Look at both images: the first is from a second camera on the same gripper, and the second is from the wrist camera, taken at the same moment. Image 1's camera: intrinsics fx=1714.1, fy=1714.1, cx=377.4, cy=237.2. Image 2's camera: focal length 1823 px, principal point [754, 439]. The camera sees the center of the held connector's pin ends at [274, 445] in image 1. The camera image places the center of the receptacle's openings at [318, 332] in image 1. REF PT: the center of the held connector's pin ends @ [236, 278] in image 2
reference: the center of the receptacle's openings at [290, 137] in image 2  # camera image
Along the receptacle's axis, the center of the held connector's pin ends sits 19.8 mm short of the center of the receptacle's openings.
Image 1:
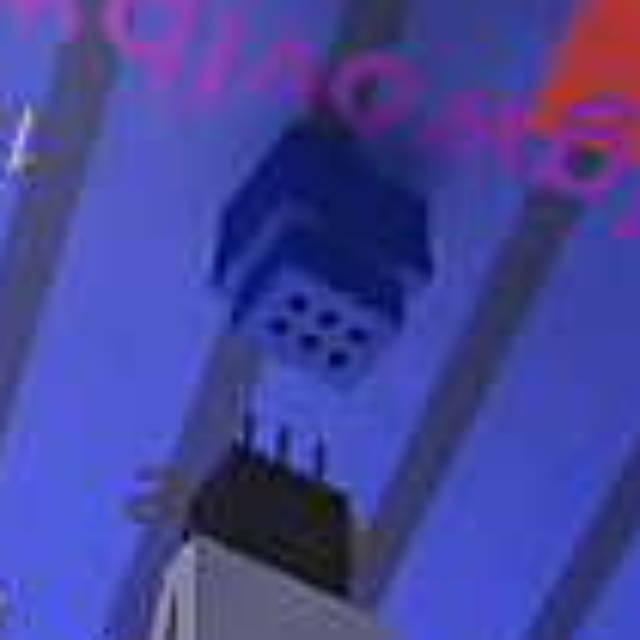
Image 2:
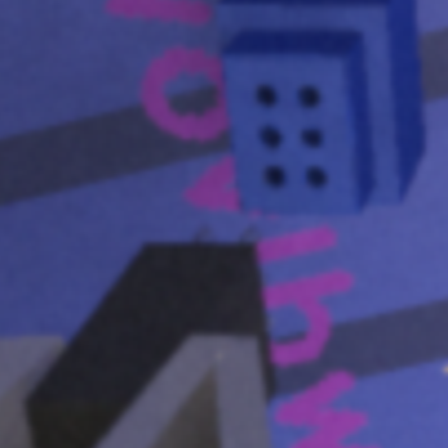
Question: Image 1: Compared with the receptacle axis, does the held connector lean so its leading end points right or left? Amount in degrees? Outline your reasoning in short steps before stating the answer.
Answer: Leading end at [274, 445]
10 mm back along its center line: [268, 523]
If it were straight, that would be at [268, 523]
The difference has a component of 0.0 px right
At about 11.88 px/mm, that's 0.0 / 11.88 = 0.0 mm
Its rear end leans asin(0.0 / 10) = 0° that way
Final answer: 0°
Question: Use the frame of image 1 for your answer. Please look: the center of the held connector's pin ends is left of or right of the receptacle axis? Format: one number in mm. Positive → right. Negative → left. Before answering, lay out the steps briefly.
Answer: Leading end at [274, 445], receptacle at [318, 332]
Gap along the axis ≈ 19.8 mm
Pushed straight in, it lands at [284, 312]
Its miss has a component of 35.5 px left
Scale that way ≈ 10.1 px/mm
Offset = 35.5 / 10.1 = 3.5 mm
Final answer: -3.5
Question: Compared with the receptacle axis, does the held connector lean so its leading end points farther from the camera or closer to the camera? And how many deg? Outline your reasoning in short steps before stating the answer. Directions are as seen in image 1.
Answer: If it were straight, the held connector would be seen about 41° from end-on
It's seen about 41° from end-on
Its rear end leans 41 - 41 = 0°
Final answer: 0°
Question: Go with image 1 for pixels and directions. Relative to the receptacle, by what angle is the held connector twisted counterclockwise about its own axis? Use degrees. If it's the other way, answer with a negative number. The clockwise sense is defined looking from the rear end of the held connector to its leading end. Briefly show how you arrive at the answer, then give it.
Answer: Across its leading end, its midline runs from [235, 426] to [311, 463]
Matched to the receptacle, that would run from [236, 425] to [311, 464]
So it's rolled about 1° counterclockwise
Final answer: 1
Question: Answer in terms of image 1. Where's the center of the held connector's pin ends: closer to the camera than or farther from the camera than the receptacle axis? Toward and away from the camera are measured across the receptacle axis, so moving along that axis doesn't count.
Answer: closer
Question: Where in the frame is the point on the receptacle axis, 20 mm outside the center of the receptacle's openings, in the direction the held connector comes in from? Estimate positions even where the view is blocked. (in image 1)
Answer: [312, 467]
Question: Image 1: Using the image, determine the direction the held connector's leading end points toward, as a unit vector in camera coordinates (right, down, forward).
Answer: [0.00, -0.56, 0.83]
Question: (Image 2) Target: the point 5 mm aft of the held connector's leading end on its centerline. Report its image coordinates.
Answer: [219, 305]
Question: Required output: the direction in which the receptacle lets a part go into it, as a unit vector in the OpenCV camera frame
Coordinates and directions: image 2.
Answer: [0.00, -0.48, 0.88]
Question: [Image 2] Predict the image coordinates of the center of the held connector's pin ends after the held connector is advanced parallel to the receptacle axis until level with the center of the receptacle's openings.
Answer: [294, 184]
